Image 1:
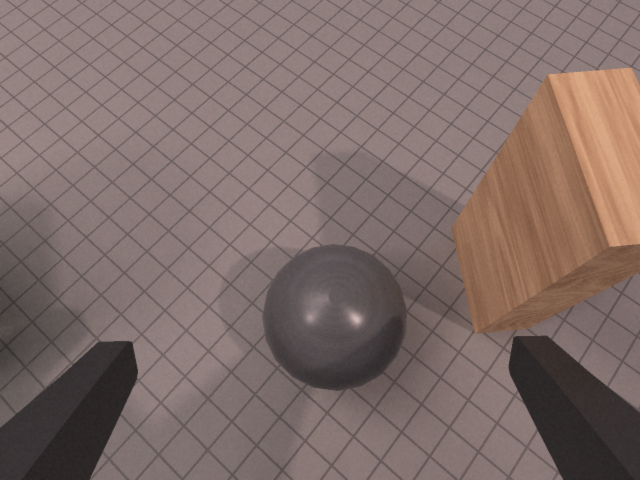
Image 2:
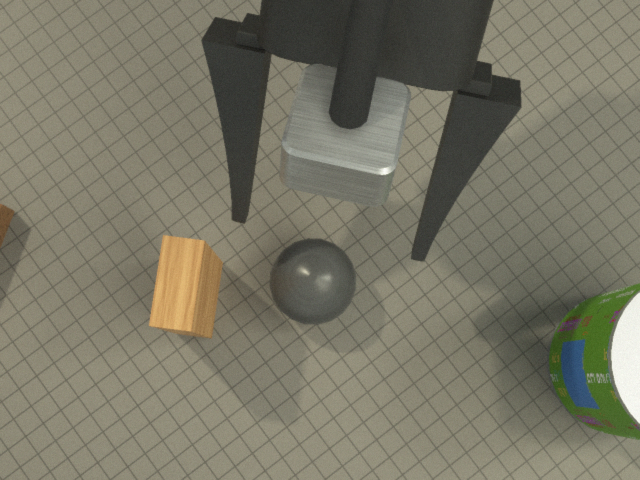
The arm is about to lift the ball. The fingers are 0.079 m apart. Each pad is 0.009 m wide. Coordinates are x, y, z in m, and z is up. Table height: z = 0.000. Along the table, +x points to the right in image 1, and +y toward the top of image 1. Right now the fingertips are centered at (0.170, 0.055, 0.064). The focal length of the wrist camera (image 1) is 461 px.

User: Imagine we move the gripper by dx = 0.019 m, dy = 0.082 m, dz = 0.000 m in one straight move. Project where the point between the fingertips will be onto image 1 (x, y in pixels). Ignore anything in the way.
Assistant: (391, 52)

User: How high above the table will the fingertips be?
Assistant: 0.064 m

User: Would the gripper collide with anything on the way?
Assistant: Yes.

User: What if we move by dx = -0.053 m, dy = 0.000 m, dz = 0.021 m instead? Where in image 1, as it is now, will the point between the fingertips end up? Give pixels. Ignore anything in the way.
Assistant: (8, 338)

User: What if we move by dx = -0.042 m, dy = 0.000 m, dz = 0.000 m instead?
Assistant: (122, 354)

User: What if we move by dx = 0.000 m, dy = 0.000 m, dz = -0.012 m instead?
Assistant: (322, 362)
